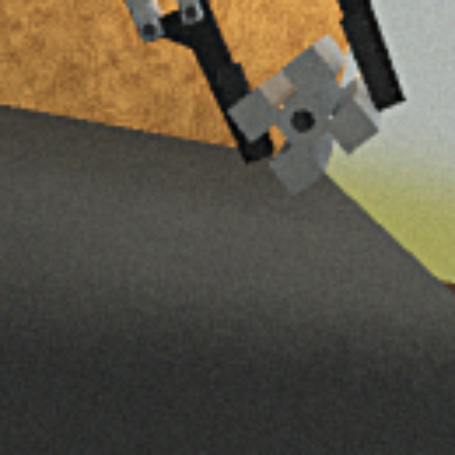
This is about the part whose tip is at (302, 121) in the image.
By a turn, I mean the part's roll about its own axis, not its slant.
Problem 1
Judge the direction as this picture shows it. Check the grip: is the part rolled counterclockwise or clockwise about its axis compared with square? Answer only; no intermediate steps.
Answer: counterclockwise
